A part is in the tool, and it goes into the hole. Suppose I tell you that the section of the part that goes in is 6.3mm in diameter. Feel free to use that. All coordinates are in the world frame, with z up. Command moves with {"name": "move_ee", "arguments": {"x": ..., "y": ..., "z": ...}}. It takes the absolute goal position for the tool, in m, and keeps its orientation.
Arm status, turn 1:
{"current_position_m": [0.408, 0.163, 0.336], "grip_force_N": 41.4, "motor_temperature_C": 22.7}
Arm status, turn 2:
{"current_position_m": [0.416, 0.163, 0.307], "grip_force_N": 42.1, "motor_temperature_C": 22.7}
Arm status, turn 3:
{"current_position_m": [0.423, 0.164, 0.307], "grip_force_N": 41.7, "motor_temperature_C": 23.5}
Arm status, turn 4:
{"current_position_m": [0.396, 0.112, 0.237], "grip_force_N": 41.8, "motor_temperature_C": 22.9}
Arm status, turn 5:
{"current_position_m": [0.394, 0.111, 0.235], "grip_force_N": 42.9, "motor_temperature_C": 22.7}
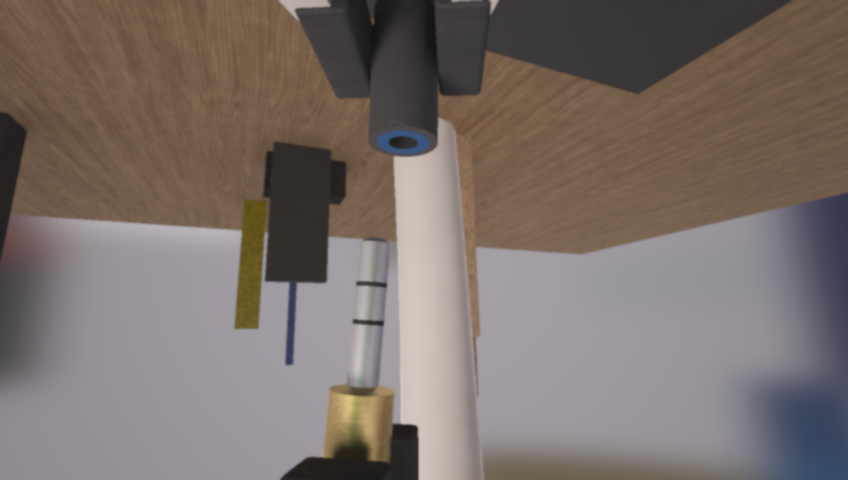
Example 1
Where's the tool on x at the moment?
0.394
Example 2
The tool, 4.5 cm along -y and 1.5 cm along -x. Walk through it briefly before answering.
Now at [0.394, 0.111, 0.235]
Move by [-0.015, -0.045, 0.000]
x: 0.394 - 0.015 = 0.379
y: 0.111 - 0.045 = 0.066
z: 0.235 + 0.000 = 0.235
Final answer: {"name": "move_ee", "arguments": {"x": 0.379, "y": 0.066, "z": 0.235}}
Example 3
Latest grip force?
42.9 N
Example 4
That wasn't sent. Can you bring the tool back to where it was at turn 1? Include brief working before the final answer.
Now at [0.394, 0.111, 0.235]
Move by [0.014, 0.052, 0.101]
x: 0.394 + 0.014 = 0.408
y: 0.111 + 0.052 = 0.163
z: 0.235 + 0.101 = 0.336
Final answer: {"name": "move_ee", "arguments": {"x": 0.408, "y": 0.163, "z": 0.336}}
